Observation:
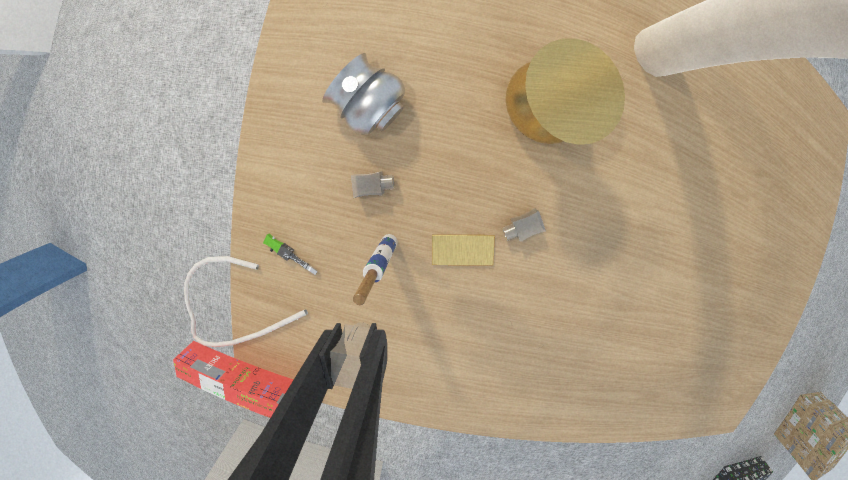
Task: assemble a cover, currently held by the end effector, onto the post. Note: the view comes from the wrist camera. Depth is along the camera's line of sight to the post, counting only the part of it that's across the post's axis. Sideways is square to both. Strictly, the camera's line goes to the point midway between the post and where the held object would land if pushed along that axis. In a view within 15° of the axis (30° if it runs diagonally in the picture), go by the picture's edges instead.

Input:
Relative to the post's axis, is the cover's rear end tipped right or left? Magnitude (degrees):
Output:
0.0 degrees
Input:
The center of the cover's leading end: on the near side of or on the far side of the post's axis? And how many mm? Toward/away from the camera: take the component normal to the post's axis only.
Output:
Far side, 4.5 mm
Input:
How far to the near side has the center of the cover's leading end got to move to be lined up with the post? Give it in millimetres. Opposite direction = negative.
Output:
4.5
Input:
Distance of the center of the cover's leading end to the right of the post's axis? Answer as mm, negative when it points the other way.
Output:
9.6
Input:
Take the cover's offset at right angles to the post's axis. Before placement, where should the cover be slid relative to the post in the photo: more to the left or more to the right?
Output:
It should be slid more to the left.
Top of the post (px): (358, 299)
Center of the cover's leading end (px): (362, 332)
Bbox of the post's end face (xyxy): [353, 294, 364, 304]
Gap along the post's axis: 22.0 mm
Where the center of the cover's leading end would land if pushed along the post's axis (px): (370, 312)
